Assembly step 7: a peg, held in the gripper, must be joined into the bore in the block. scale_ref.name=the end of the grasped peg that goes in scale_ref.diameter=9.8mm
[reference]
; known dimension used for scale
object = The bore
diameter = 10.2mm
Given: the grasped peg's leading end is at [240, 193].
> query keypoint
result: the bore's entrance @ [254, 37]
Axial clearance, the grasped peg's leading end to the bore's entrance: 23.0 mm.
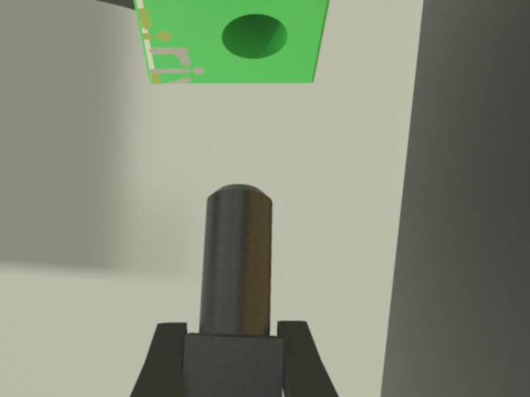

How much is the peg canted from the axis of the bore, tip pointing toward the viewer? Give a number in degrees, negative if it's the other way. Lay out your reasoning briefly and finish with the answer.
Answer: Tip at [240, 193]
20 mm back along its center line: [234, 325]
If it were straight, that would be at [242, 323]
The difference has a component of 1.7 px away from the viewer
At about 1.9 px/mm, that's 1.7 / 1.9 = 0.9 mm
Its rear end leans asin(0.9 / 20) = 3° that way, so its tip points toward the viewer
Answer: 3
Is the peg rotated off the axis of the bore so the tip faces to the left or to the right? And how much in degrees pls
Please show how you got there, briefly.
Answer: Tip at [240, 193]
20 mm back along its center line: [234, 325]
If it were straight, that would be at [242, 323]
The difference has a component of 8.0 px to the left
At about 7.26 px/mm, that's 8.0 / 7.26 = 1.1 mm
Its rear end leans asin(1.1 / 20) = 3° that way, so its tip points to the right
Answer: 3° right
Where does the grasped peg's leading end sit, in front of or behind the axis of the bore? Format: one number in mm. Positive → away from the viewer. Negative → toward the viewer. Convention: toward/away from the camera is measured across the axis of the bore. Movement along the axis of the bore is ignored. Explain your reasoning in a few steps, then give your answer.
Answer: Tip at [240, 193], bore at [254, 37]
Gap along the axis ≈ 23.0 mm
Pushed straight in, it lands at [237, 69]
Its miss has a component of 31.1 px away from the viewer
Scale that way ≈ 4.12 px/mm
Offset = 31.1 / 4.12 = 7.5 mm
Answer: 7.5
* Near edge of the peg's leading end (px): [239, 183]
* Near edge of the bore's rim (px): [254, 13]
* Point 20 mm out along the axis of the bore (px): [258, 149]
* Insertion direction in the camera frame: [-0.02, -0.91, 0.41]
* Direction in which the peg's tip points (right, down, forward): [0.03, -0.93, 0.36]
